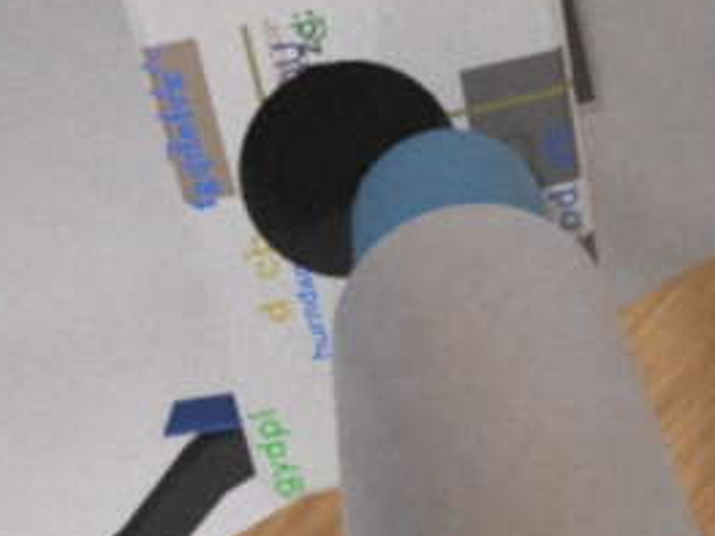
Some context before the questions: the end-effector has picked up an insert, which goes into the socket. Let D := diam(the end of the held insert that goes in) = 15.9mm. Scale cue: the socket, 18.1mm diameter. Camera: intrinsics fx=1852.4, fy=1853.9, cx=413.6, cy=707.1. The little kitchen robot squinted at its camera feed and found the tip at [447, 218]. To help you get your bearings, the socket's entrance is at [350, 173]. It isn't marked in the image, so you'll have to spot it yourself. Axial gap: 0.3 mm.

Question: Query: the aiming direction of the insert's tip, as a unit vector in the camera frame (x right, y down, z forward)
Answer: [-0.06, -0.59, 0.81]
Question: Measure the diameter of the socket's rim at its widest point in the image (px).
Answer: 224
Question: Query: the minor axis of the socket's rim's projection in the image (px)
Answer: 217
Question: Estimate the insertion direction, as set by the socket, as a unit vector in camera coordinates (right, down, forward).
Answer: [-0.09, -0.59, 0.80]
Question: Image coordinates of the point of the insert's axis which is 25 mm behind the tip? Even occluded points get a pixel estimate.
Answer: [475, 349]
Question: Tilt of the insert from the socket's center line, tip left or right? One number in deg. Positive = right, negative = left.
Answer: 2
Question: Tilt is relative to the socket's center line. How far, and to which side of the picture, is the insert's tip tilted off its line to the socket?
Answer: 2° to the right
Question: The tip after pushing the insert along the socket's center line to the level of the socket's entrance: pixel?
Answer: [446, 216]
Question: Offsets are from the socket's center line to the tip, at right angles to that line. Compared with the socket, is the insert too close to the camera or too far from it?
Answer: Too far
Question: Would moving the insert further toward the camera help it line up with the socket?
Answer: Yes
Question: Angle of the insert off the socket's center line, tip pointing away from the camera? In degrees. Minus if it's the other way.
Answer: 1
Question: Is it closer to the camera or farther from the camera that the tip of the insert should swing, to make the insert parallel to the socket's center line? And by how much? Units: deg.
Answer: 1° closer
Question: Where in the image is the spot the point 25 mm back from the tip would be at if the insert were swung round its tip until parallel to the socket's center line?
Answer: [485, 350]
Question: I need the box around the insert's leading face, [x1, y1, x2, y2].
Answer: [361, 132, 533, 299]
